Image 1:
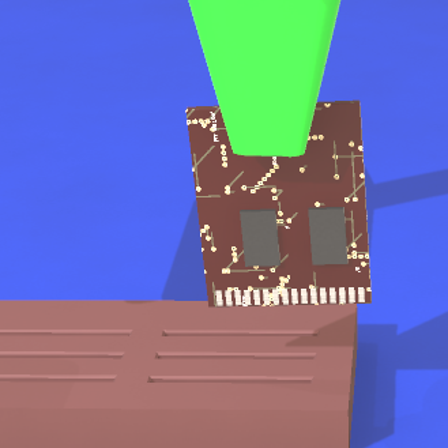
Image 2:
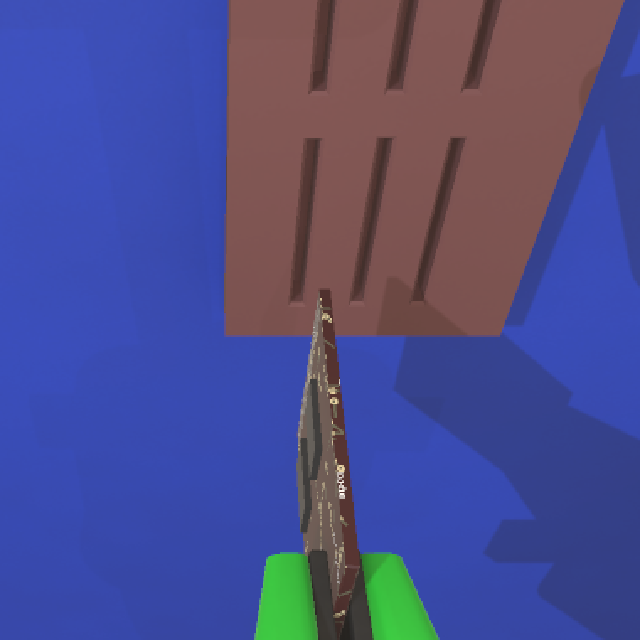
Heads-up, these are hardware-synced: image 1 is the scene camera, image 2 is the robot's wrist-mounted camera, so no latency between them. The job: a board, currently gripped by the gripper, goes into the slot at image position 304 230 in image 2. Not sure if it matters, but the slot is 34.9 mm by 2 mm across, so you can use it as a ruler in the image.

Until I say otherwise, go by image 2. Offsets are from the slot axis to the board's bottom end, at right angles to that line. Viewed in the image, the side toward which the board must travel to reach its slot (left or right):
Right

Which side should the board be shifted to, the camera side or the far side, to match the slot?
The camera side, 13.4 mm.

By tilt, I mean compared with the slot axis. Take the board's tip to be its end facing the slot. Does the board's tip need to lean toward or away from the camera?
It needs to lean toward the camera.

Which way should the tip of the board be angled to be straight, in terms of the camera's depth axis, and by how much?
Toward the camera, 3°

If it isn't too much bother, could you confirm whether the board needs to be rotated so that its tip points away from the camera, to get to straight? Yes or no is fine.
No
